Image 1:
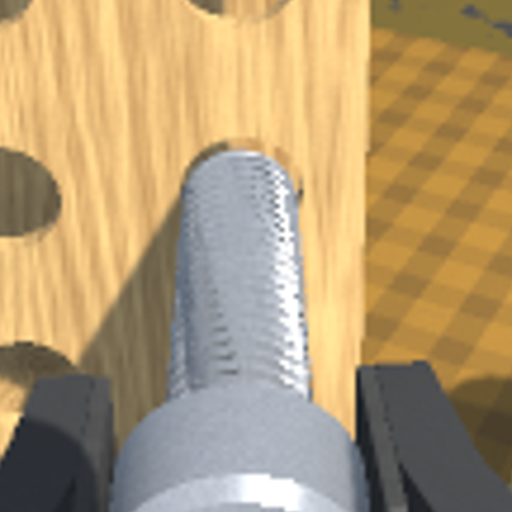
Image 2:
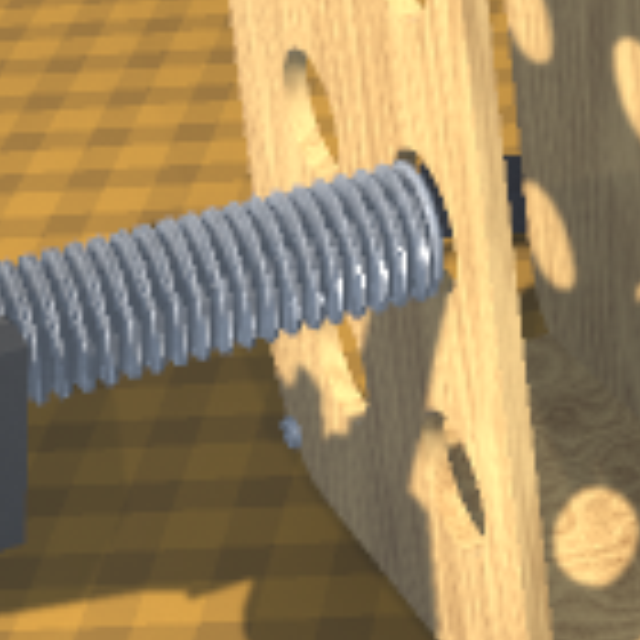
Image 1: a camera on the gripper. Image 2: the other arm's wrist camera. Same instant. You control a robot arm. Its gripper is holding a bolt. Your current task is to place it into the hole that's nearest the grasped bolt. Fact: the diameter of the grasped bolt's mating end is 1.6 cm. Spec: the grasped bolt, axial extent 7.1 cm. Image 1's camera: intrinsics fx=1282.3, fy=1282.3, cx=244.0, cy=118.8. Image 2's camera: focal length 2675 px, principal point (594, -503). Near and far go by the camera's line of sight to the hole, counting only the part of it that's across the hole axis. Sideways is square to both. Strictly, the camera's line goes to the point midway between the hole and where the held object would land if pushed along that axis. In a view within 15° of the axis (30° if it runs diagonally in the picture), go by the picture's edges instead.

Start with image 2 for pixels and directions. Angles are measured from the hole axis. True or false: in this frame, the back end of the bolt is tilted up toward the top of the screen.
True
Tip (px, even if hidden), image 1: (239, 197)
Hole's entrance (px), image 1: (241, 190)
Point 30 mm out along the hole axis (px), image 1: (249, 328)
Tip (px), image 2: (418, 227)
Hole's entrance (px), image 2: (423, 221)
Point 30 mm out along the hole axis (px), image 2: (173, 305)
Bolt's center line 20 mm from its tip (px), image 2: (251, 271)
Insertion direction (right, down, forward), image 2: [0.88, -0.18, 0.45]
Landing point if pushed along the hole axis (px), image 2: (423, 226)
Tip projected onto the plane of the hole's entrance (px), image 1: (239, 195)

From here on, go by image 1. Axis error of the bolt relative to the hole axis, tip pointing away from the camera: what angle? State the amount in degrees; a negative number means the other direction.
3

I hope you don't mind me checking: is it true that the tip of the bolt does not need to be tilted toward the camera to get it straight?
No

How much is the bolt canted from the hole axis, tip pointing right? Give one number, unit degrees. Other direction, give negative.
2
